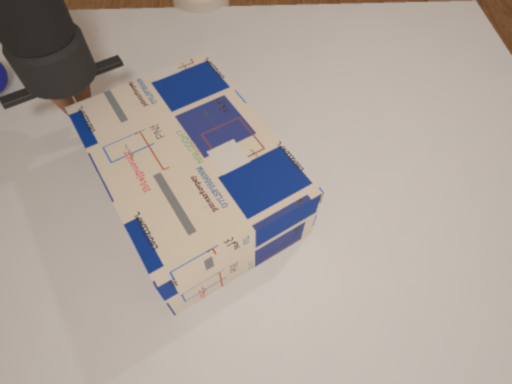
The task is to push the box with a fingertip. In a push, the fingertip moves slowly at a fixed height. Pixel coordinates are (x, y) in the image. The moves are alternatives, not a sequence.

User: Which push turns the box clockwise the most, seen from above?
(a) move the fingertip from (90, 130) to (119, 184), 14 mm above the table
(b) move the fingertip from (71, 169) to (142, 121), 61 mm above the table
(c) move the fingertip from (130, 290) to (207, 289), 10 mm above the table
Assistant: (b)
